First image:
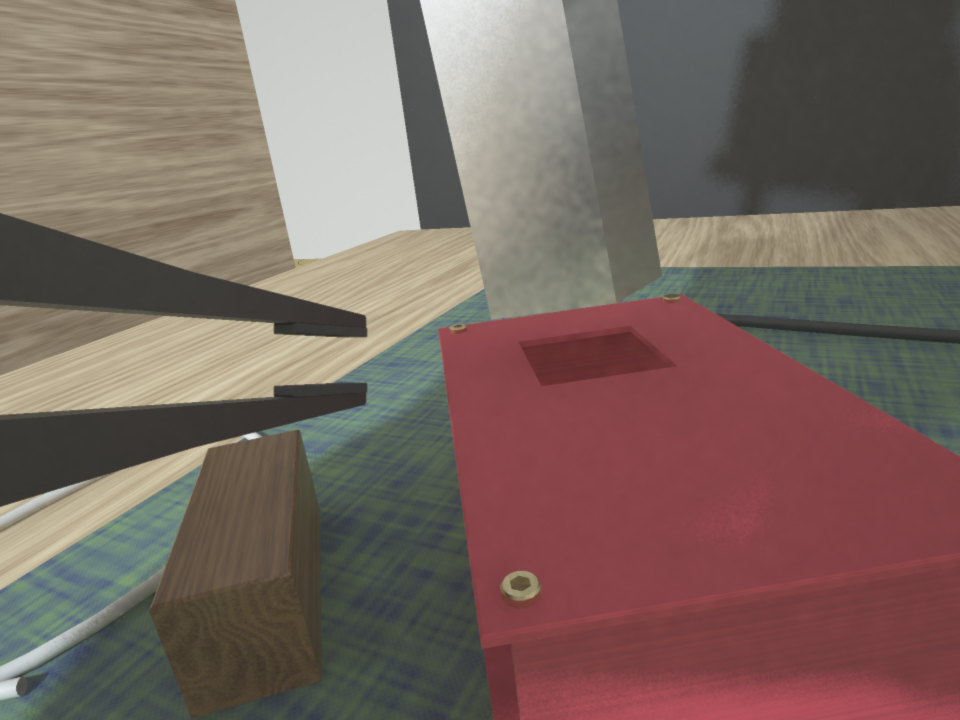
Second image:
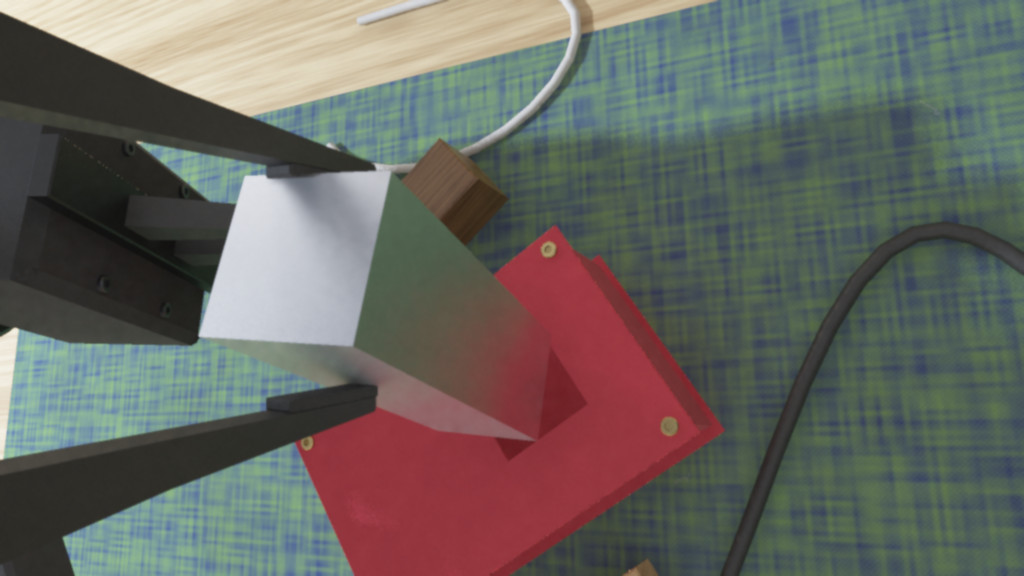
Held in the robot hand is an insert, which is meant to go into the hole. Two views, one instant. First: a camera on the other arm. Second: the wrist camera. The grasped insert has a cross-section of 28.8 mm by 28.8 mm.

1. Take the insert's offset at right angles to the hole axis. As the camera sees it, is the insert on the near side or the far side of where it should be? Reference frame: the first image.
the near side

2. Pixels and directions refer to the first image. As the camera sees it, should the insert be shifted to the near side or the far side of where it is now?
the far side

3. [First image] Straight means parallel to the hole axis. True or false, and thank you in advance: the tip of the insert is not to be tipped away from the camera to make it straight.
False

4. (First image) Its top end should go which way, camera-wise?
Toward the camera.

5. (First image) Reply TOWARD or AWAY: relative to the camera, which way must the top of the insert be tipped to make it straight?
TOWARD

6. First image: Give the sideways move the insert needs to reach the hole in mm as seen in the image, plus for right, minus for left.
+2 mm

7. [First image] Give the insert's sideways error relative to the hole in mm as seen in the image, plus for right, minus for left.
-2 mm

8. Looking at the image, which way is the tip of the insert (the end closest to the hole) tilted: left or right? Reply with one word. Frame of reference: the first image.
right

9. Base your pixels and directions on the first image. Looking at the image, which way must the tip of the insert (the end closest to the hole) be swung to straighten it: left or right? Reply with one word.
left
